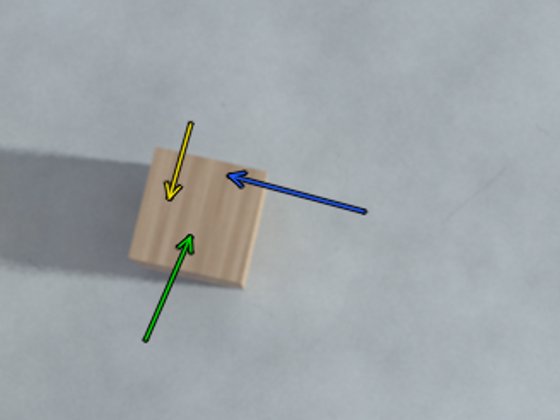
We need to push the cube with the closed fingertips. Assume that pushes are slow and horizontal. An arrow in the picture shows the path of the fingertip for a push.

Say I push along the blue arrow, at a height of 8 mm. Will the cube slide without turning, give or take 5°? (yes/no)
no
